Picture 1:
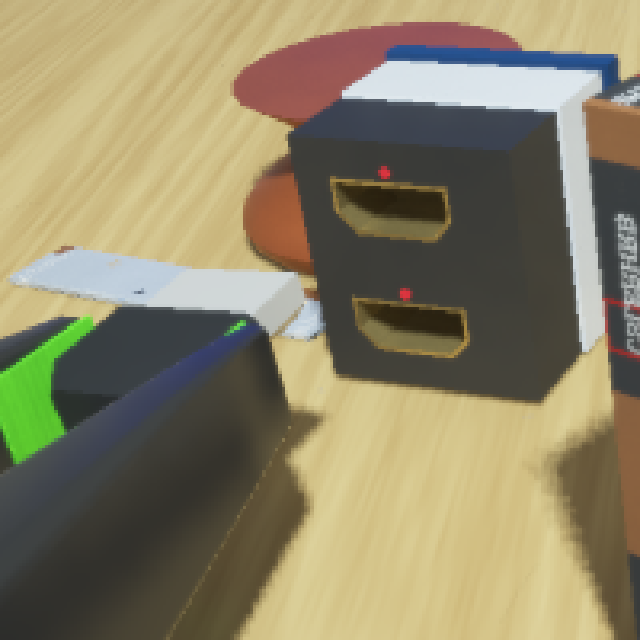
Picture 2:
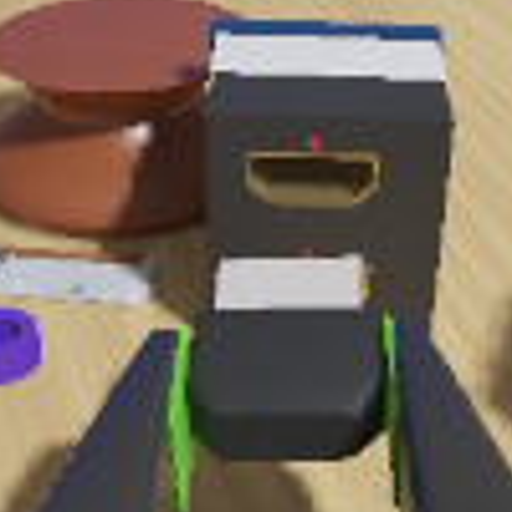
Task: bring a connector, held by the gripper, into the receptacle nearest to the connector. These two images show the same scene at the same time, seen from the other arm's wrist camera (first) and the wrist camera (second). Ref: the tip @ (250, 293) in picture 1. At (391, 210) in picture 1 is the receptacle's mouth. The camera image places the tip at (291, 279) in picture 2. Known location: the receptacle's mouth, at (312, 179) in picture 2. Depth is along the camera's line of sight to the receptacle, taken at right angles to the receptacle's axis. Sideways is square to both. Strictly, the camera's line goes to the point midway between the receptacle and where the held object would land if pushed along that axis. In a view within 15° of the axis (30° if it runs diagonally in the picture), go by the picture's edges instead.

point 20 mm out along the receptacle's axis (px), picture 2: (313, 231)

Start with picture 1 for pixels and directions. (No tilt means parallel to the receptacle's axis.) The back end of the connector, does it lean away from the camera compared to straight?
Yes
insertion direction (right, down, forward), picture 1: [0.37, -0.51, 0.77]
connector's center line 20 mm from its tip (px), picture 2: (288, 358)
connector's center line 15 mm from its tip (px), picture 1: (197, 340)
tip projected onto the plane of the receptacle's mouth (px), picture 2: (292, 167)

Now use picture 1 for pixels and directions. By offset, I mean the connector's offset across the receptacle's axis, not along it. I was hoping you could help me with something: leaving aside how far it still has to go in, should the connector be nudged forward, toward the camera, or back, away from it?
forward

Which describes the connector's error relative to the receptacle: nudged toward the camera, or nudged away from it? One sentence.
It's nudged away from the camera.
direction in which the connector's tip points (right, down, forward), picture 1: [0.38, -0.57, 0.73]

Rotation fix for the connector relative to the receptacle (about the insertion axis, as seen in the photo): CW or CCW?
CW
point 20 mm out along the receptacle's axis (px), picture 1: (336, 256)

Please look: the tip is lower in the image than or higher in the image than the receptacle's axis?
higher

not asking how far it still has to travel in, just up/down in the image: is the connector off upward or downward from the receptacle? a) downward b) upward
b
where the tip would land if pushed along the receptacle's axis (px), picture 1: (371, 196)

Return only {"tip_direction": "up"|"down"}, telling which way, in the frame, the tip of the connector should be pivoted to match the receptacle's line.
{"tip_direction": "down"}

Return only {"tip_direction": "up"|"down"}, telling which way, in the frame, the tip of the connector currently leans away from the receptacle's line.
{"tip_direction": "up"}
